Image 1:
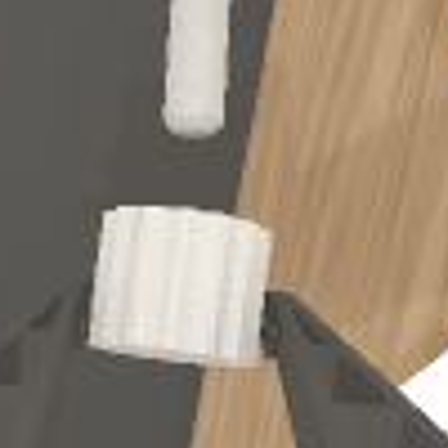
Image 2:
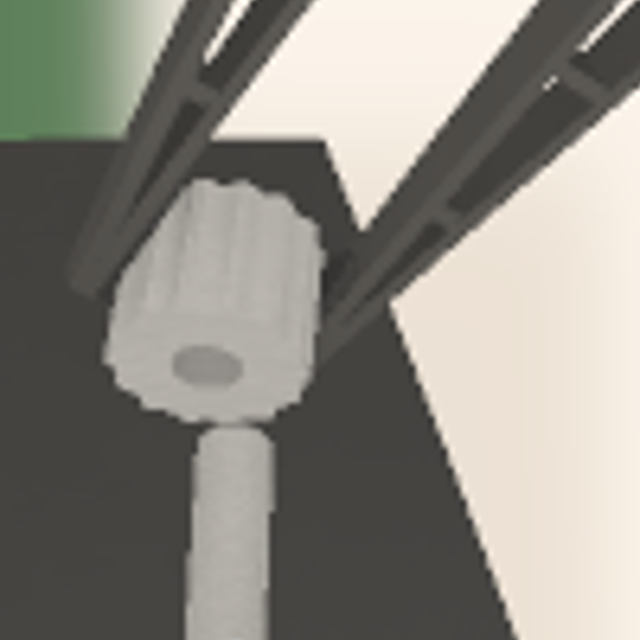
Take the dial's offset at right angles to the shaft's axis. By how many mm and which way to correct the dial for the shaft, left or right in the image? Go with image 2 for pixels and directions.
3.6 mm right

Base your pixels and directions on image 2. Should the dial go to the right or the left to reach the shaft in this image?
The right

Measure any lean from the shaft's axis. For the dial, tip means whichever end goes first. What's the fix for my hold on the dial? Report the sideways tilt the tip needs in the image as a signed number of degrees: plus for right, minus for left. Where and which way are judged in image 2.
3.5°

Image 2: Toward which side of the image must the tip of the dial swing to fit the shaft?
Right

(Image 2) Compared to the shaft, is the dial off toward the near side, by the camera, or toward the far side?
Toward the far side, 5.1 mm.

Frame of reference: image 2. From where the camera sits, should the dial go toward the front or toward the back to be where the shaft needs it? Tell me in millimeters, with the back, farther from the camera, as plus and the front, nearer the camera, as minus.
-5.1 mm

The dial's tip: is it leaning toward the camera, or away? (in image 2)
toward
